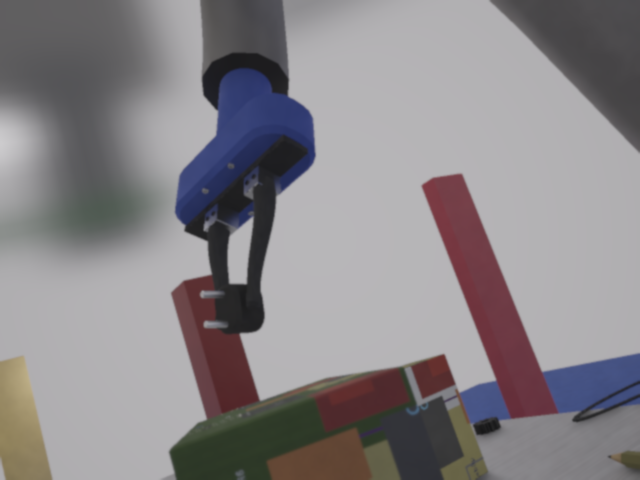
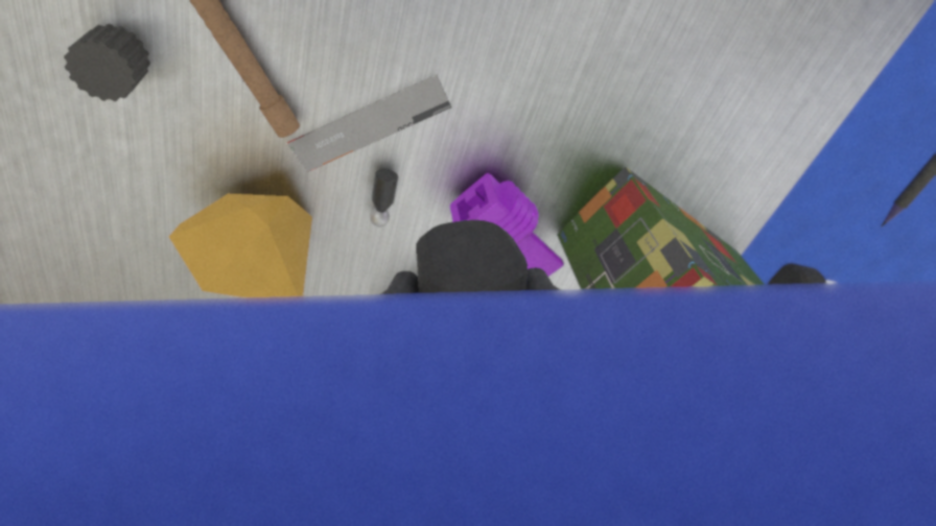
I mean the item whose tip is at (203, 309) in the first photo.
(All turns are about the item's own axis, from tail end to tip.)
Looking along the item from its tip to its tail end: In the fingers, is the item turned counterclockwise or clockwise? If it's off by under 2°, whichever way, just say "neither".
Clockwise

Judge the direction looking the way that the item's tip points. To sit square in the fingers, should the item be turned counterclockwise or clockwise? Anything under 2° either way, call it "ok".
Clockwise

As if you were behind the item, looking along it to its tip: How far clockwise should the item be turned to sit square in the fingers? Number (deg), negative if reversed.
13

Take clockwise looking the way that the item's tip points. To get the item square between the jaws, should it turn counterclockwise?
No
